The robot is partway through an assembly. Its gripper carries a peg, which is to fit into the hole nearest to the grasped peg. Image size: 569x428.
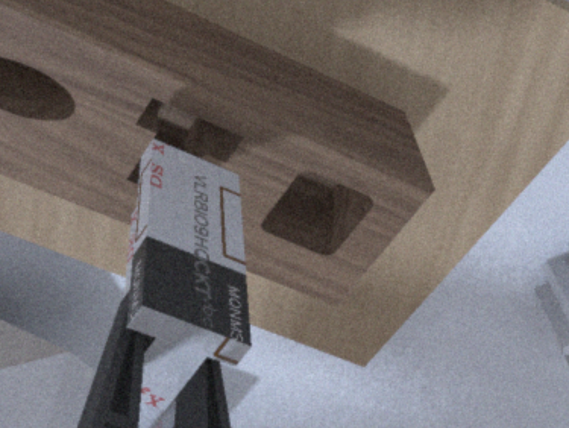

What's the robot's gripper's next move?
It's lined up and straight, so push it straight in.

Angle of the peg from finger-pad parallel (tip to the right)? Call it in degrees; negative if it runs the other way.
-2.0

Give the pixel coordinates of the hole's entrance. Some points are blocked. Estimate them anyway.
(174,154)

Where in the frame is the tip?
(173,190)

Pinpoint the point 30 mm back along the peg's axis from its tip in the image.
(169,334)

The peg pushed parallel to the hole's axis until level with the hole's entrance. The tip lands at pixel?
(174,154)
